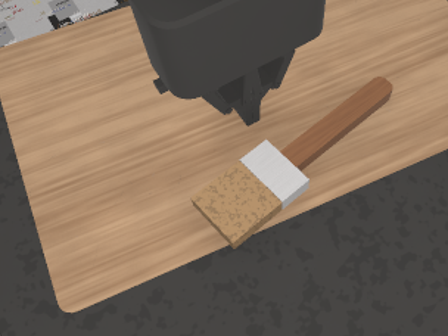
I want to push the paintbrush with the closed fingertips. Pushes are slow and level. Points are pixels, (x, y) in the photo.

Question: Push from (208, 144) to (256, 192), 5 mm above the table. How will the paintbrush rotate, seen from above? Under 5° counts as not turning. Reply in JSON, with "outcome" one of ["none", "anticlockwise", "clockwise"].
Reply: {"outcome": "anticlockwise"}
